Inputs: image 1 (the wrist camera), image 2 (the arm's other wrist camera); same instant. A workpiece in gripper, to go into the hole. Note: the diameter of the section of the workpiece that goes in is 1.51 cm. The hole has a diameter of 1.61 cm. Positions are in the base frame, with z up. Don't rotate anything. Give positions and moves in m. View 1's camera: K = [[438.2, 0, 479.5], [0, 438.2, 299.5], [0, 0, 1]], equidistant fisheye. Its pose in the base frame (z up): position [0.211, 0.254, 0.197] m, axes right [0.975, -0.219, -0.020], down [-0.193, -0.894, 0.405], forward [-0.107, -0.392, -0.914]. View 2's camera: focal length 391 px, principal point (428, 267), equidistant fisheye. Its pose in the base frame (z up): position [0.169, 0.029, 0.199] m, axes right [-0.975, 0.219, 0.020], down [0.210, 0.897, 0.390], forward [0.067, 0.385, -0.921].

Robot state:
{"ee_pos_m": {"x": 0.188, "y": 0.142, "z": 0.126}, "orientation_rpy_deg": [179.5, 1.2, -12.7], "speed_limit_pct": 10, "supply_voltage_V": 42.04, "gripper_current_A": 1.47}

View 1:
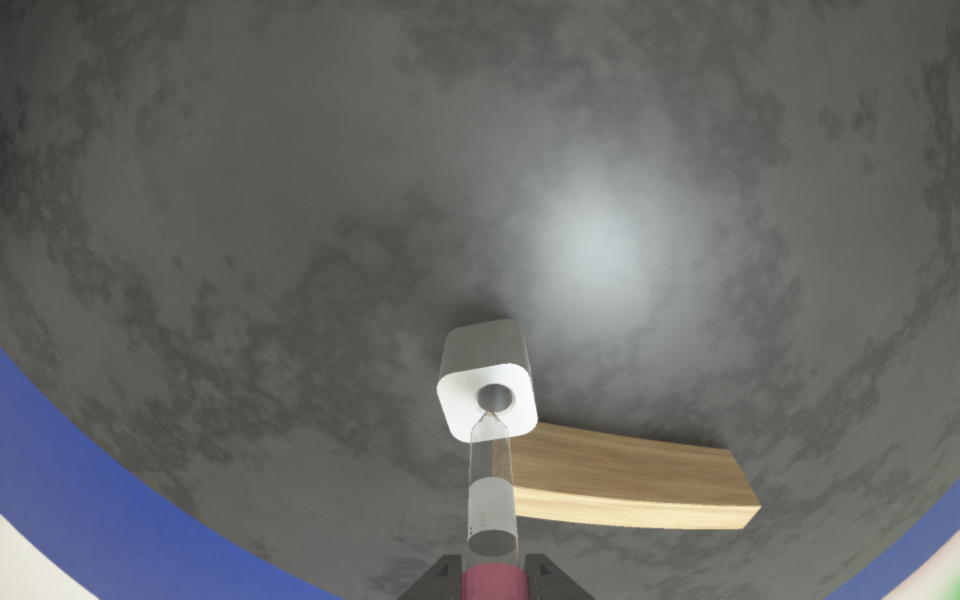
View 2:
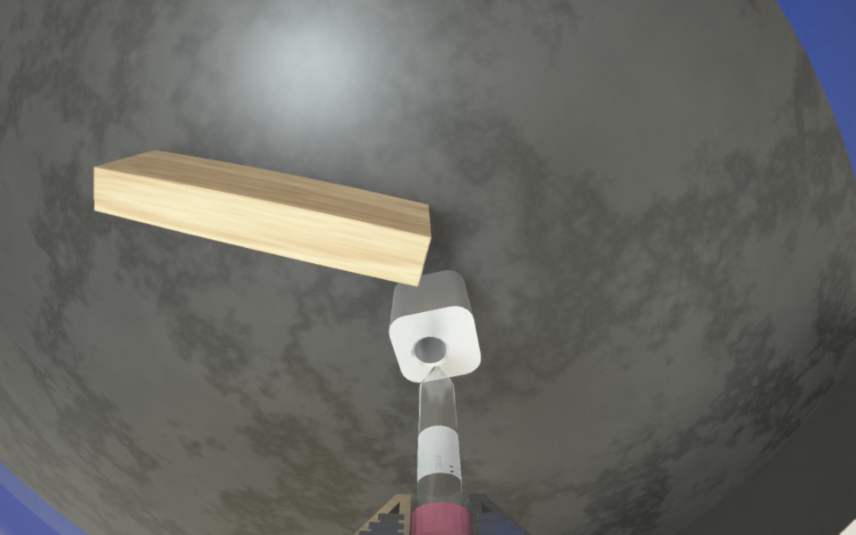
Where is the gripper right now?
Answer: {"x": 0.188, "y": 0.142, "z": 0.126}
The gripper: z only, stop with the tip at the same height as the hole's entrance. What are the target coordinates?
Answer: {"x": 0.188, "y": 0.142, "z": 0.115}
